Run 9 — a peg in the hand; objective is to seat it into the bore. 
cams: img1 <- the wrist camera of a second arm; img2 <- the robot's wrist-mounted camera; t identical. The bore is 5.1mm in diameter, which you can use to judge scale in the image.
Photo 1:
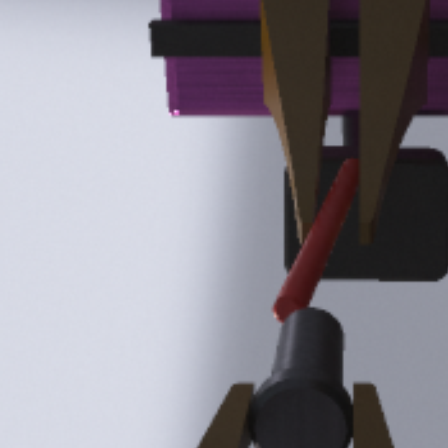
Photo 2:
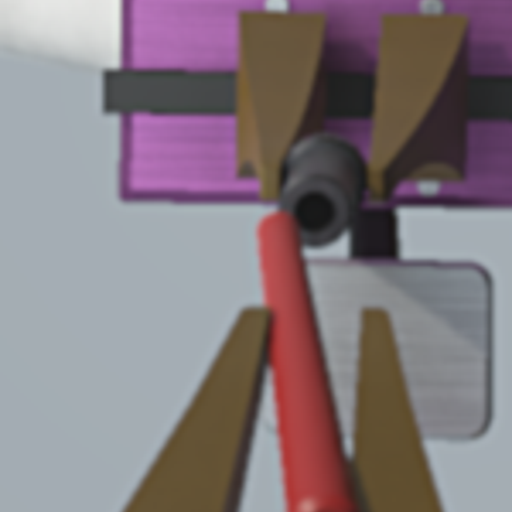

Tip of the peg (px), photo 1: (288, 312)
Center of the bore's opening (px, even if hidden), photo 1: (311, 336)
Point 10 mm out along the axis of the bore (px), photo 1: (315, 310)
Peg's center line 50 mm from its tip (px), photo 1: (341, 194)
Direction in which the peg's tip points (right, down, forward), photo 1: [-0.13, 0.31, -0.94]
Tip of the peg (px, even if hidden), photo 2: (277, 230)
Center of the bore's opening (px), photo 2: (314, 212)
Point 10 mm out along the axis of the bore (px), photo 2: (308, 229)
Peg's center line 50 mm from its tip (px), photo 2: (308, 423)
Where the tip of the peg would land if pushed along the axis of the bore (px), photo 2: (282, 218)
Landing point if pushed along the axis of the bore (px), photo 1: (284, 331)

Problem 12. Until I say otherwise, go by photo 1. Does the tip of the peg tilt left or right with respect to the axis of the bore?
Left

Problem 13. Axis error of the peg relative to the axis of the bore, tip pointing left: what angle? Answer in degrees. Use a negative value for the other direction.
7

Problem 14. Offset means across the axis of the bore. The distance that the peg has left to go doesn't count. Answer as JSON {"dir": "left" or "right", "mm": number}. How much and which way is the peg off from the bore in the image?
{"dir": "left", "mm": 3.8}

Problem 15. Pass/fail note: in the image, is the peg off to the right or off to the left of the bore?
Off to the left

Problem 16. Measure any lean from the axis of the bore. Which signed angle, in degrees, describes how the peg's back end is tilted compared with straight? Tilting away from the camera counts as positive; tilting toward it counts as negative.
-6°

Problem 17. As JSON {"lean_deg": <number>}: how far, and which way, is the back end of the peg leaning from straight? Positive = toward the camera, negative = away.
{"lean_deg": 6}

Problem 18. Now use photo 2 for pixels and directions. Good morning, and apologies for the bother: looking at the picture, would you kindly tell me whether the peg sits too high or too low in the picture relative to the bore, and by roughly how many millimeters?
Too low, by 0.7 mm
